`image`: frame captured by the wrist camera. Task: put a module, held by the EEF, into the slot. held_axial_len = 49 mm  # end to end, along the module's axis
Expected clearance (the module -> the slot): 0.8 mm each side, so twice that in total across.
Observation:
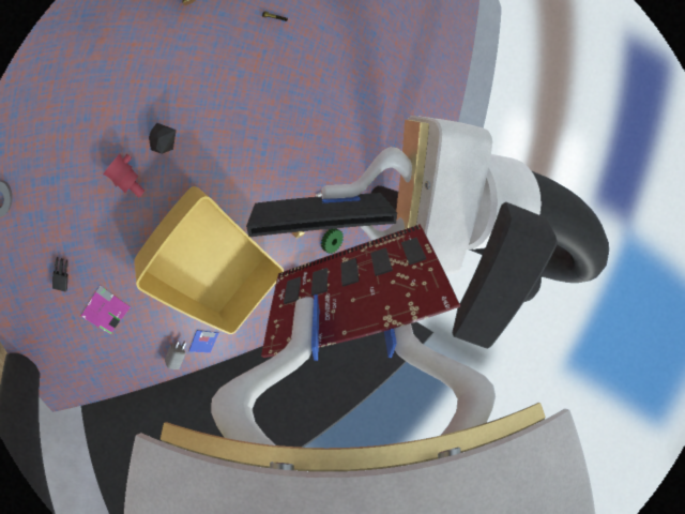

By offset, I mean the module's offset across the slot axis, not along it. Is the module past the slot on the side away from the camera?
Yes

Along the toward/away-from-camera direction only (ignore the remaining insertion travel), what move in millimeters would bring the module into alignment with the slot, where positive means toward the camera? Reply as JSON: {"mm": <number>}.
{"mm": 8.3}

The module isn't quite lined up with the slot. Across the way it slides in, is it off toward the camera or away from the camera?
away

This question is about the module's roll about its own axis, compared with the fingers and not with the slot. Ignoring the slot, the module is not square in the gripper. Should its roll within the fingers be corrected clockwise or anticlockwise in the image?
Clockwise

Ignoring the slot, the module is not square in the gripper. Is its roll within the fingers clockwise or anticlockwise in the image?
Anticlockwise

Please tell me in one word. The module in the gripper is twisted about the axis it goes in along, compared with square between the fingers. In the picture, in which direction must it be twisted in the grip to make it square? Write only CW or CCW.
CW

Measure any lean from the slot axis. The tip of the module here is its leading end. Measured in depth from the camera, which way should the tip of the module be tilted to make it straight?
Away from the camera

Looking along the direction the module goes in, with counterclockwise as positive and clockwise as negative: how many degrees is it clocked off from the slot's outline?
23°

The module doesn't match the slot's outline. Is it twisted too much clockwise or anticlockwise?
anticlockwise

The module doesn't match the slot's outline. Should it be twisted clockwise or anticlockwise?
clockwise

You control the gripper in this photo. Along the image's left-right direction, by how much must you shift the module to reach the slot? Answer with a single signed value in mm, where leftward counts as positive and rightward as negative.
+6.7 mm

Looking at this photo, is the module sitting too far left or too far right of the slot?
It's sitting too far right.

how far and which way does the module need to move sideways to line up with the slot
6.7 mm left

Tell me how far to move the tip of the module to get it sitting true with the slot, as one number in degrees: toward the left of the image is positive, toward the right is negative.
8°

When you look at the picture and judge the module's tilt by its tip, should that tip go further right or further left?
The tip should go further left.
